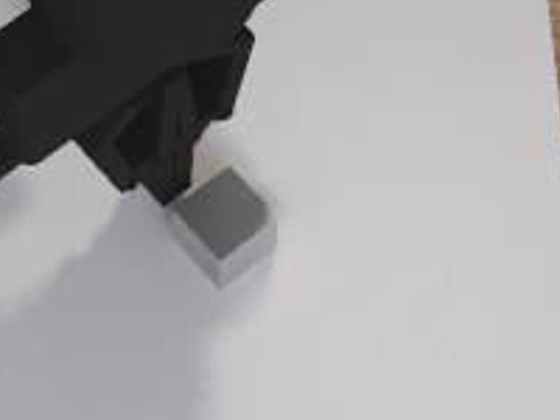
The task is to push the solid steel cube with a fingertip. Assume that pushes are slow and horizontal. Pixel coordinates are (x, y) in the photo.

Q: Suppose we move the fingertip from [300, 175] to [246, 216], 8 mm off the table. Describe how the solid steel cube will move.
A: It slides along with almost no turn.
